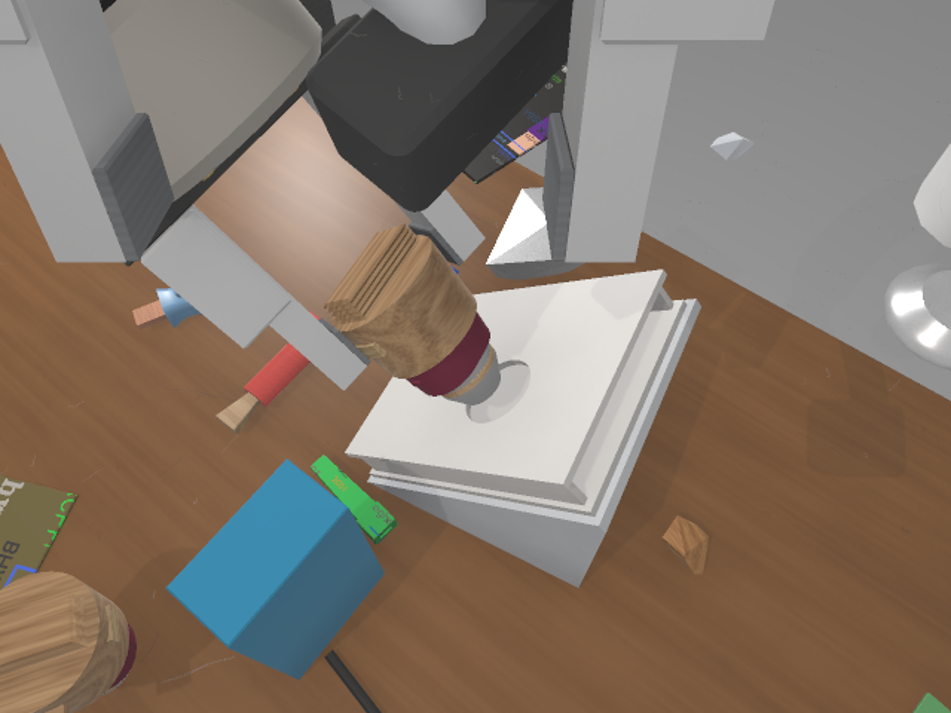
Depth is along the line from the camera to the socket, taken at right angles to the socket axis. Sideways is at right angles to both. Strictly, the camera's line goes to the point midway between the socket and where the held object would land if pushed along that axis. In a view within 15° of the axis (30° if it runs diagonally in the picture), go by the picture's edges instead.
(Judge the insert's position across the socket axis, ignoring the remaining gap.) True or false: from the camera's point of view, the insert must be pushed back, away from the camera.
False

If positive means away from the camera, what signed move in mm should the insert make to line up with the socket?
-4 mm

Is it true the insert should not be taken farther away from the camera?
Yes

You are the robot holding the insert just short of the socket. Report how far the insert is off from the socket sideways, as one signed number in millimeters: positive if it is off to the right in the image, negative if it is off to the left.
-3 mm

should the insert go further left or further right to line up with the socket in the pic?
further right

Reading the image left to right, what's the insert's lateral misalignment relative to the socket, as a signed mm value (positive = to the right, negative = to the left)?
-3 mm
